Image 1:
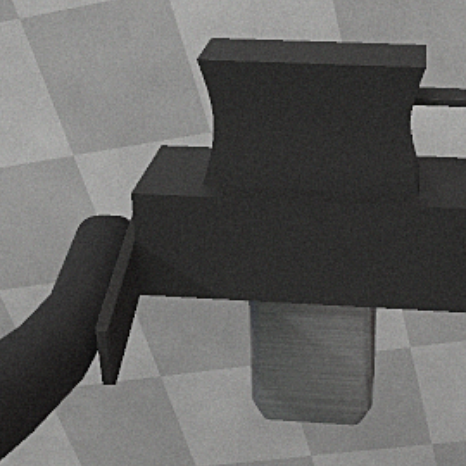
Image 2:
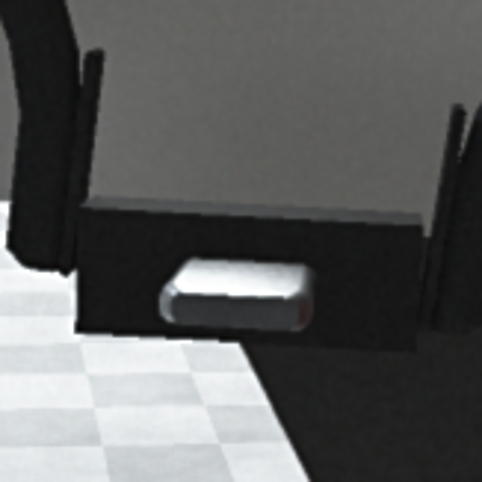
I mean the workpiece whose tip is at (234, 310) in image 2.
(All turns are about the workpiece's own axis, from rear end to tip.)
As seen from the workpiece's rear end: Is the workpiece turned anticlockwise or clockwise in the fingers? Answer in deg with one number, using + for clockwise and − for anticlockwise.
+5.7
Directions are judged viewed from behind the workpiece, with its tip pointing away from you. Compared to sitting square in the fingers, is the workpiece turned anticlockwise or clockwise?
Clockwise
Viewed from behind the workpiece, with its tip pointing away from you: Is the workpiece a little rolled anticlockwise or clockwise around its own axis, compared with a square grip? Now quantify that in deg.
Clockwise, 5.7 degrees
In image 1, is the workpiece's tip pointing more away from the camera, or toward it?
Away
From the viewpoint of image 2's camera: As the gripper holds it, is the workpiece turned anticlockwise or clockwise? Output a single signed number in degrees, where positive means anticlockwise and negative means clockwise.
+5.7
